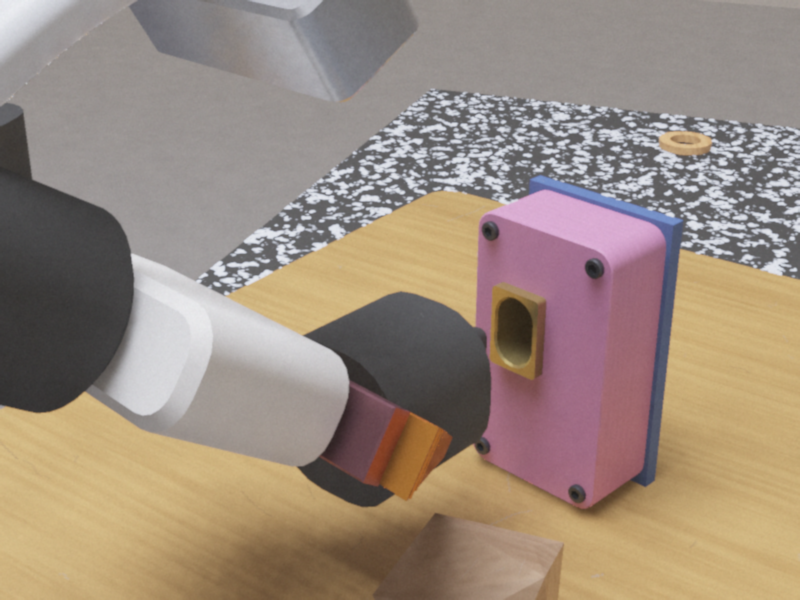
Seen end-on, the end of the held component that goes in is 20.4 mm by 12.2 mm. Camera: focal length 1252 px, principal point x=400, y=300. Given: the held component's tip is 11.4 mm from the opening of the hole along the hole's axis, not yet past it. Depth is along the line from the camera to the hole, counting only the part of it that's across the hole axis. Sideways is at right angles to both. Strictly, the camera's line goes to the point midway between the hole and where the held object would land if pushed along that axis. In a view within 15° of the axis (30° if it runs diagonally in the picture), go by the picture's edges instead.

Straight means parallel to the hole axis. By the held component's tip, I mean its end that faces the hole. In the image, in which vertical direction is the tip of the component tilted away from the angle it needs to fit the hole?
Up
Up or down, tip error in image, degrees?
Up 2°
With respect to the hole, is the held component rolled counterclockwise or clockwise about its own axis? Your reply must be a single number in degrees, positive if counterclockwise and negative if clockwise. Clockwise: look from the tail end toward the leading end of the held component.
1
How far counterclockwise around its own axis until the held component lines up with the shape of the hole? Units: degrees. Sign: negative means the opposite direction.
-1
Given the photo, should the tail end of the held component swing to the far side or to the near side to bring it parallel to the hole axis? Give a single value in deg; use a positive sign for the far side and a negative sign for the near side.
3
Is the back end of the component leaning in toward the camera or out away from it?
toward
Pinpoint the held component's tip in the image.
x=479, y=341
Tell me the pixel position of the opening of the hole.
x=513, y=332
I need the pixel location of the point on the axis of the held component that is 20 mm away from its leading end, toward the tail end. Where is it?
x=434, y=366
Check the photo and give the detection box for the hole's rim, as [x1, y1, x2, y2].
[495, 299, 531, 366]
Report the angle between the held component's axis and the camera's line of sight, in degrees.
45
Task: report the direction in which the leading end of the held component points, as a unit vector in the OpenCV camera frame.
[0.66, -0.32, 0.68]
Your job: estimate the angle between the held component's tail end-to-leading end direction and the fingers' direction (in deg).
34
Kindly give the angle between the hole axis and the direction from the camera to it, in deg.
46
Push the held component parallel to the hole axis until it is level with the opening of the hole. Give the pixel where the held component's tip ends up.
x=505, y=328
